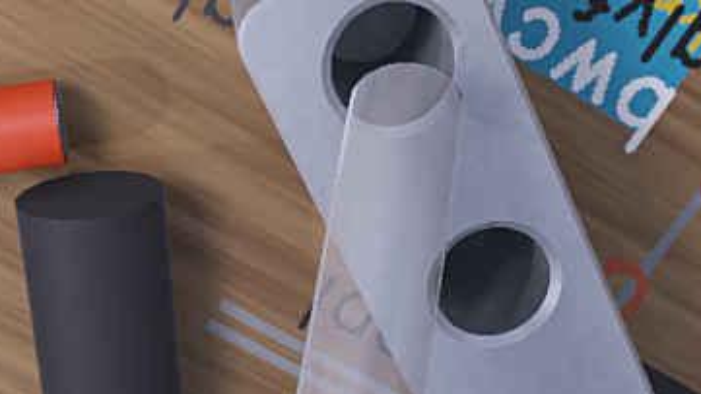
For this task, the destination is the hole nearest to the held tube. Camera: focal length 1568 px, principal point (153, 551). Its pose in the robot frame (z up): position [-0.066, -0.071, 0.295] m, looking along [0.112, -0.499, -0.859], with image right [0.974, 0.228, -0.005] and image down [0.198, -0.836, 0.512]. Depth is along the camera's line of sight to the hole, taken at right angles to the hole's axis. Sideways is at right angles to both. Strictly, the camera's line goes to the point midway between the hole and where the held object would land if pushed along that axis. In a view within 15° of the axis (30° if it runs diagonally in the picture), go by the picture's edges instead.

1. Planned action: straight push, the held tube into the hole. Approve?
No. Tilt the held tube's tail end 26° right and 24° toward the camera, pivoting on its leading end. Move the held tube 1.9 mm toward the camera. Then slide it straight in.
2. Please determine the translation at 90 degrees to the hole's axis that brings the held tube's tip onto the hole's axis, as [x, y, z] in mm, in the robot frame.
[-1.1, 1.6, 0.0]
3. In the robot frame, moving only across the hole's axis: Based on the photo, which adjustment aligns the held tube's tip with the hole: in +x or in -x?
-x
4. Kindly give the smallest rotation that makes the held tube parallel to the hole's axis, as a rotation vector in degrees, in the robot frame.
[-34, 4, 0]
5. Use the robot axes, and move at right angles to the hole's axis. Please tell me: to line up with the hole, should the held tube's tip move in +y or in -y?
+y
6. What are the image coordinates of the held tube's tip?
(408, 100)
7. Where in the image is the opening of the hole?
(393, 67)
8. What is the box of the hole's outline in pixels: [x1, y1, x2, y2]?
[331, 3, 456, 129]
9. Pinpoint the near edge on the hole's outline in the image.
(365, 12)
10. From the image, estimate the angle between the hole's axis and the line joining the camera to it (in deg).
16°
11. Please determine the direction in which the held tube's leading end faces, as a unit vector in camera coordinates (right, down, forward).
[0.19, -0.88, 0.43]
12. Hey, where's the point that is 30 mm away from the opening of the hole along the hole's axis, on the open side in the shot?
(424, 126)
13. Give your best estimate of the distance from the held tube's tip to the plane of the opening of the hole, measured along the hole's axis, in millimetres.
10.9 mm
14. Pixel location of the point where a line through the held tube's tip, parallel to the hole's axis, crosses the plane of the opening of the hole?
(398, 80)
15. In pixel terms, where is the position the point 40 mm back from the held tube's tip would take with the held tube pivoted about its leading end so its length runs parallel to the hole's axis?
(455, 193)
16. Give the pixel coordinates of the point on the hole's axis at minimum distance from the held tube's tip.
(404, 87)
